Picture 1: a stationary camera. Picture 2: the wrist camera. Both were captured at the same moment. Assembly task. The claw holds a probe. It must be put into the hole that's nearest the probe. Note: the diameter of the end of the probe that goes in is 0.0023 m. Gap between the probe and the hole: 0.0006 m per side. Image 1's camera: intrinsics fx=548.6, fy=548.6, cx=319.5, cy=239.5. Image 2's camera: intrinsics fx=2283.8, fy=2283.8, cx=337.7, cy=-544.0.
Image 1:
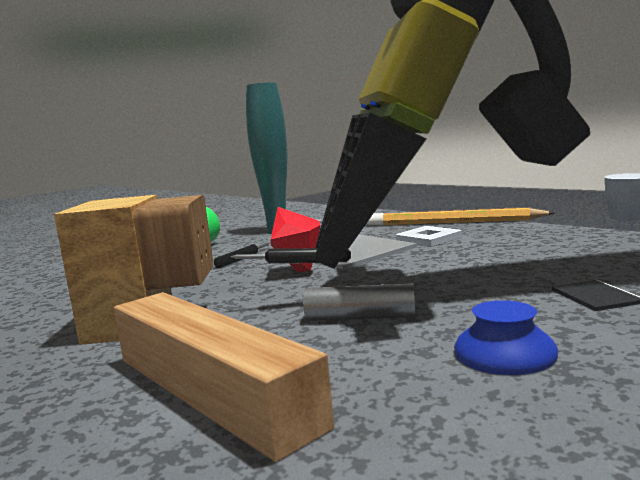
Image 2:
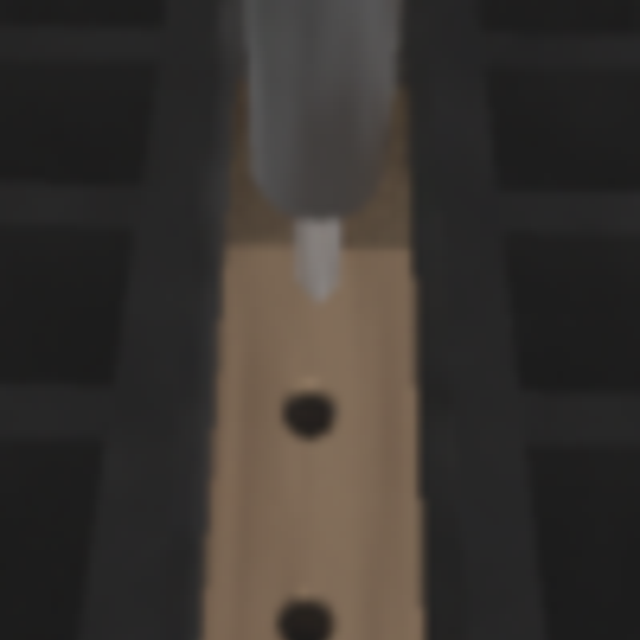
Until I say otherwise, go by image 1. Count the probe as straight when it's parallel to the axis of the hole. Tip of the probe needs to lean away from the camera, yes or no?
Yes
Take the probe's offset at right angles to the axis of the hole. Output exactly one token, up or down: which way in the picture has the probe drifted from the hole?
down
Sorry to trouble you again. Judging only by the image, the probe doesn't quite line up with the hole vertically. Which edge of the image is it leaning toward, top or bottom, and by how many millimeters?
Bottom, 3 mm
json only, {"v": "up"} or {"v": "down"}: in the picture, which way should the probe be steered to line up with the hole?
{"v": "up"}
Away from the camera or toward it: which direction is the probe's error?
Away from the camera.
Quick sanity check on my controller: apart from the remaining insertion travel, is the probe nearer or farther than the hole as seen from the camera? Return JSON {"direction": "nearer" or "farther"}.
{"direction": "farther"}
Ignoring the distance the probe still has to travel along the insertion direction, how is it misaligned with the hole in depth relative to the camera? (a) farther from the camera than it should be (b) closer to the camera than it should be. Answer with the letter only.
a
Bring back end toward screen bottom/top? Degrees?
Toward screen top, 4°
